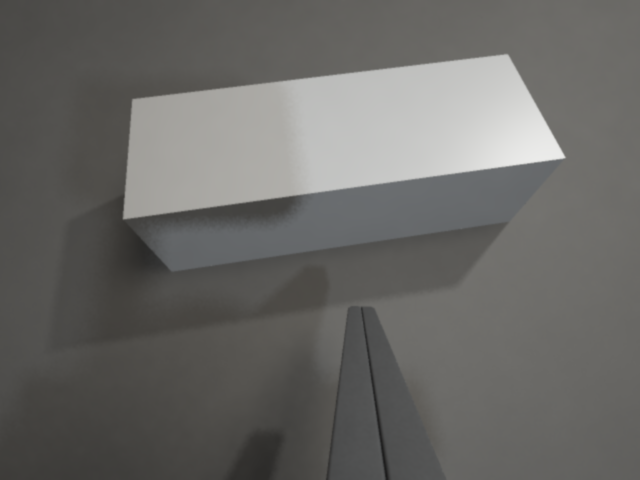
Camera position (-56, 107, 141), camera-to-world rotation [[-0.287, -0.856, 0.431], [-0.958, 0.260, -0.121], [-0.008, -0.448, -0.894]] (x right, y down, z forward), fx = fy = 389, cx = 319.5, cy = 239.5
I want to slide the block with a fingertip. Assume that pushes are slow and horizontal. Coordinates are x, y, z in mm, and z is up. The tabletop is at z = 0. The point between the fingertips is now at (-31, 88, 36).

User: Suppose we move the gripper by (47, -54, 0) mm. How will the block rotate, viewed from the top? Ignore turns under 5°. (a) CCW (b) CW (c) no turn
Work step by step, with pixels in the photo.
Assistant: The push goes from (360, 314) to (462, 141).
In the photo, it goes mostly up.
The center of mass is at (336, 165). Projected to the push's height, it's at (337, 138).
The push's line passes right of the center of mass.
Pushing up, right of the center of mass, turns it counterclockwise.
Answer: a

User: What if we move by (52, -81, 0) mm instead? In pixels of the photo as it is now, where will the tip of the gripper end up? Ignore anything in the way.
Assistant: (526, 114)

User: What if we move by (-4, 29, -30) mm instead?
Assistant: (274, 373)
